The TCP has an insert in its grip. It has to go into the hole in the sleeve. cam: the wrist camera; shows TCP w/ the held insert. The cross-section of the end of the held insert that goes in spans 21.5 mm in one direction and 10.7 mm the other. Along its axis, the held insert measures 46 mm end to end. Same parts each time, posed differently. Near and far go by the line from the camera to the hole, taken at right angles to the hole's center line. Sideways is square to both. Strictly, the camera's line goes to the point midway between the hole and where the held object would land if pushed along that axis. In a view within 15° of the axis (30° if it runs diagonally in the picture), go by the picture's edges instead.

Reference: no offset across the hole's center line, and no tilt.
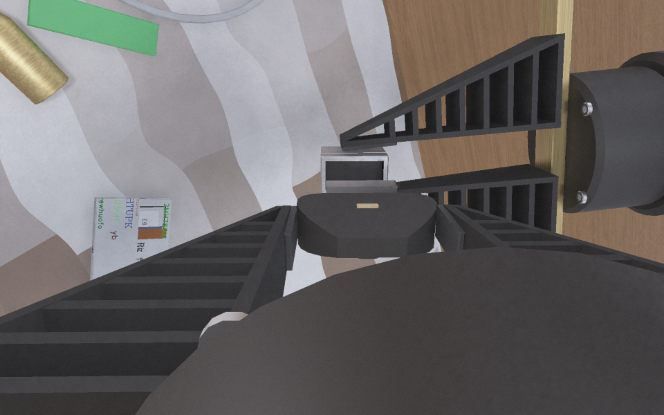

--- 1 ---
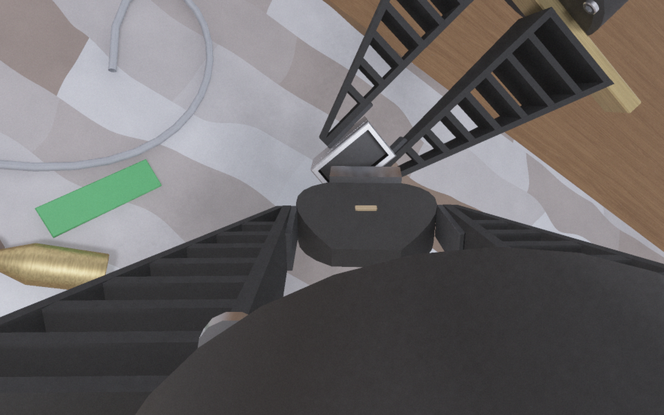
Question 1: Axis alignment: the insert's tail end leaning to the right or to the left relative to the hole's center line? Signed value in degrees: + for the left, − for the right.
3
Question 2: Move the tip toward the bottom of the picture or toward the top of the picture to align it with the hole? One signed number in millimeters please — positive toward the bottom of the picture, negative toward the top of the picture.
-4
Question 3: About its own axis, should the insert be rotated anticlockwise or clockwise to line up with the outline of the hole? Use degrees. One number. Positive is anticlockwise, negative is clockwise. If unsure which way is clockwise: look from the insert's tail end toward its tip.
40
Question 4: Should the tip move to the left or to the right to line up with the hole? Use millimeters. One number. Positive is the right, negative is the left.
-3
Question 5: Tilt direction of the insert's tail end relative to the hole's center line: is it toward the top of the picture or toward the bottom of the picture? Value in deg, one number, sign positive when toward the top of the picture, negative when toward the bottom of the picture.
-11
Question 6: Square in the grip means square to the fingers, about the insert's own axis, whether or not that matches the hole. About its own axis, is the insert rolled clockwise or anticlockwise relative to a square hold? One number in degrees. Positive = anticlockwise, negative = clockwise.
0

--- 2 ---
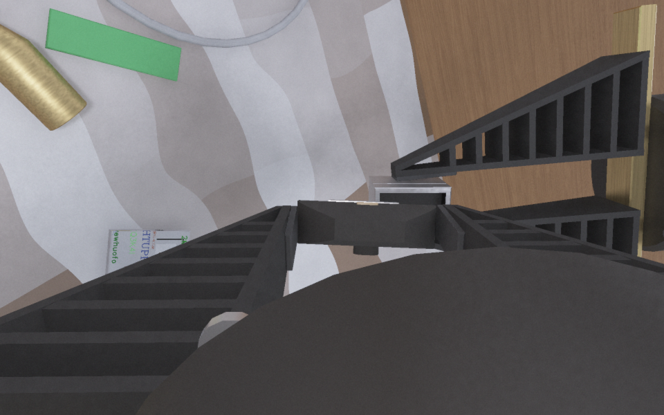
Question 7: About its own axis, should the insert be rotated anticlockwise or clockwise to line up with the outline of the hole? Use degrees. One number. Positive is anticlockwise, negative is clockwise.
2
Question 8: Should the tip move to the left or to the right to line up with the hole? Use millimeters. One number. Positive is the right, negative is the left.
16
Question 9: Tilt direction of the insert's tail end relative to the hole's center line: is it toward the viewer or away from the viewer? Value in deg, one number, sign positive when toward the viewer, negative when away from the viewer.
10
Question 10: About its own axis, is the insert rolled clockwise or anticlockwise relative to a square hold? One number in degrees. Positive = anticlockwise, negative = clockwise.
-3

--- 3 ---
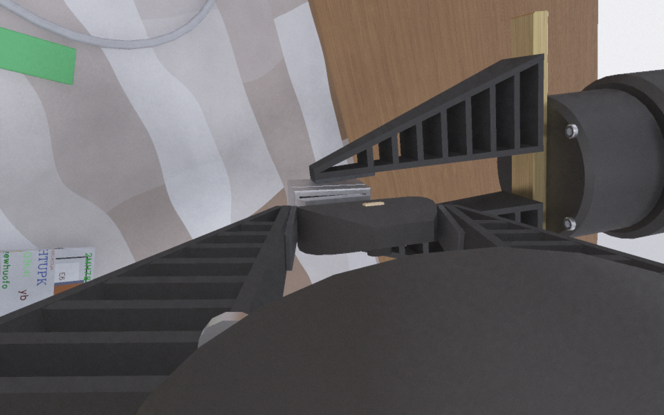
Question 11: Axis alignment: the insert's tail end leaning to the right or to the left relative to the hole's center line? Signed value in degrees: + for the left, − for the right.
-13
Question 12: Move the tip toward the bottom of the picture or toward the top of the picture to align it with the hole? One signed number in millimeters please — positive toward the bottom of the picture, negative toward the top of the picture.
1
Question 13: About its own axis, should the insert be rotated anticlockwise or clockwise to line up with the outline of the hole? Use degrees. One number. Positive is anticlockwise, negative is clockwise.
0
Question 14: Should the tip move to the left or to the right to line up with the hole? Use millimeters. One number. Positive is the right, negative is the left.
3
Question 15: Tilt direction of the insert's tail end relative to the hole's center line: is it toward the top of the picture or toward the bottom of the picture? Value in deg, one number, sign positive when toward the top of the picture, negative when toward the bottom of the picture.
6
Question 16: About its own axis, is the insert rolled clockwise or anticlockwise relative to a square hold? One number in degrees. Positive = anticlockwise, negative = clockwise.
2
